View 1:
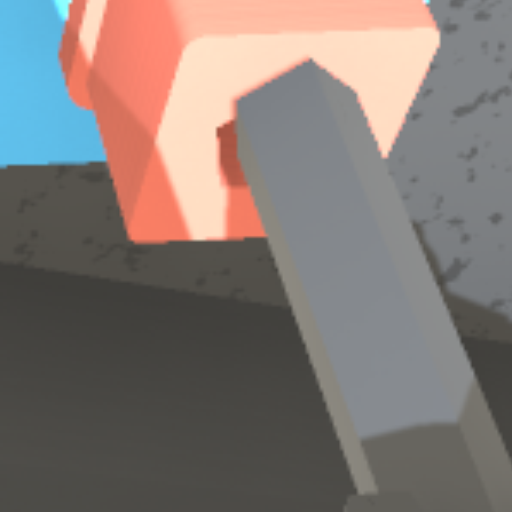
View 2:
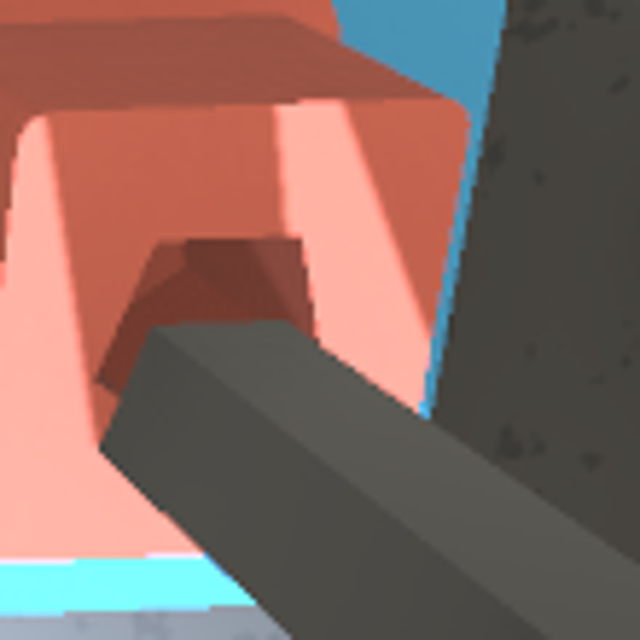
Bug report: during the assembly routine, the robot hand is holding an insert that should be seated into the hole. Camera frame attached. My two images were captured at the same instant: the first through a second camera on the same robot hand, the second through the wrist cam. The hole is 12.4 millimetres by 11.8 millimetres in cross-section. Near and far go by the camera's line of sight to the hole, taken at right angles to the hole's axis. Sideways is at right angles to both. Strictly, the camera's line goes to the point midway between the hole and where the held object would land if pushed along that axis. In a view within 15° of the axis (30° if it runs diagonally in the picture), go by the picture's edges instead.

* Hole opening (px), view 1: [274, 142]
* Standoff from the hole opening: 0.5 mm
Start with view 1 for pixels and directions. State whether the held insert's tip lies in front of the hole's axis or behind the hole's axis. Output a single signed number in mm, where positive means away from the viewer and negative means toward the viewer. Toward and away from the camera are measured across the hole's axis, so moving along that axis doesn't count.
-3.4
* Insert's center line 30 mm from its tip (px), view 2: [423, 592]
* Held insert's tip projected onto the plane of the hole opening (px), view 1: [287, 108]
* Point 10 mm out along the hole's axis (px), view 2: [285, 394]
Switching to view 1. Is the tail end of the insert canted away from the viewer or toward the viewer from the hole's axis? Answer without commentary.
Away
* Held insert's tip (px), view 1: [289, 111]
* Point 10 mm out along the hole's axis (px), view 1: [301, 216]
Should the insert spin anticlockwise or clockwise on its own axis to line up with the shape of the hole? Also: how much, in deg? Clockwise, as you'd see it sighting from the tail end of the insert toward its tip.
Clockwise, 1°
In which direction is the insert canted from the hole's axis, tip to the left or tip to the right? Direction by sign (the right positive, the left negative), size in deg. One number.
-1
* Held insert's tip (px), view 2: [207, 413]
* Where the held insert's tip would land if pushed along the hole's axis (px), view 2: [204, 410]
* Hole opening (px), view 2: [214, 338]
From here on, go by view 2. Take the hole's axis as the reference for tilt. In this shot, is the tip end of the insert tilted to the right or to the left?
It's tilted to the right.
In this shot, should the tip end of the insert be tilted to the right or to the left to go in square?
It should be tilted to the left.
